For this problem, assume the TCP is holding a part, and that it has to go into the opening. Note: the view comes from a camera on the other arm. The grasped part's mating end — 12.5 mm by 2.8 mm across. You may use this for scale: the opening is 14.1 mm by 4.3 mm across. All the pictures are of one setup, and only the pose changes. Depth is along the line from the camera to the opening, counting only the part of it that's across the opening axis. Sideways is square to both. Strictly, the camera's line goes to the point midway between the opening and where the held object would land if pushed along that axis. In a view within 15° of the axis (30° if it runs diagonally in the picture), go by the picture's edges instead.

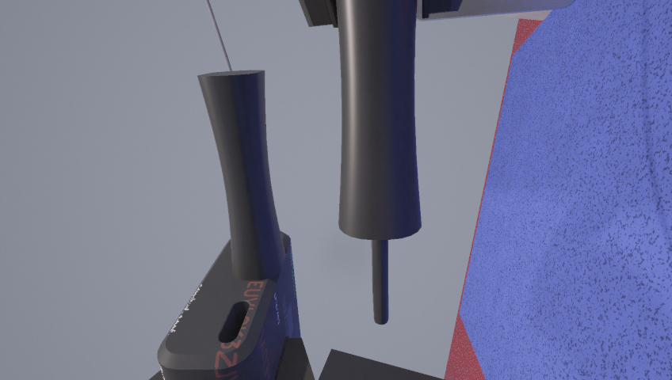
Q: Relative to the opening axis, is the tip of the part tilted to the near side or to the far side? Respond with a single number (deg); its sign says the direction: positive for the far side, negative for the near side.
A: 0

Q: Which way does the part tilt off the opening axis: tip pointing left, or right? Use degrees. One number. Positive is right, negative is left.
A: 1

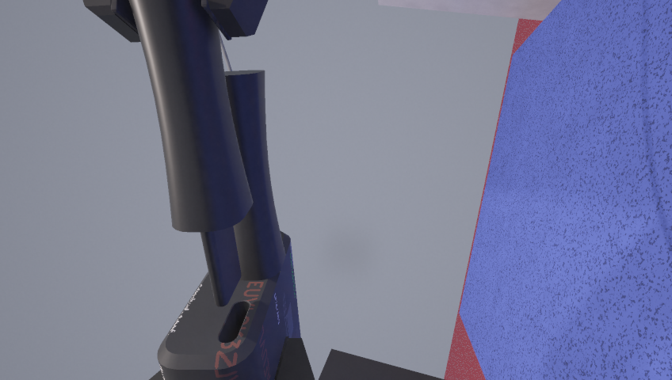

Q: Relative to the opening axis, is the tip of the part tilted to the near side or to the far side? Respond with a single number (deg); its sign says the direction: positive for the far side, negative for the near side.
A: 0

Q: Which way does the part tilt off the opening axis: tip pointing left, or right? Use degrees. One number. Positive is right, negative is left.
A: 0

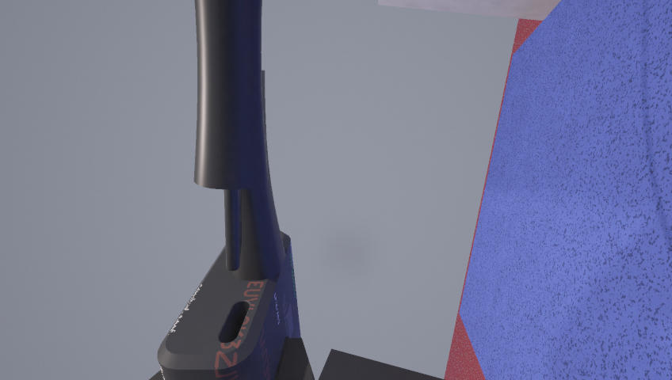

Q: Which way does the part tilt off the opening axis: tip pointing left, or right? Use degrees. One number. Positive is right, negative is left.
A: -7

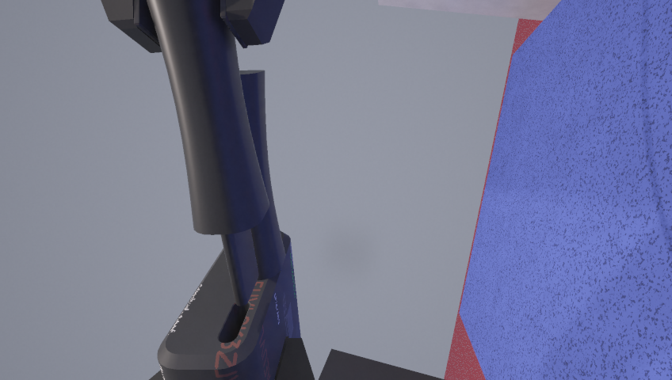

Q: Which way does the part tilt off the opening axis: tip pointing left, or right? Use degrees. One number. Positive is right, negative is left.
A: 1
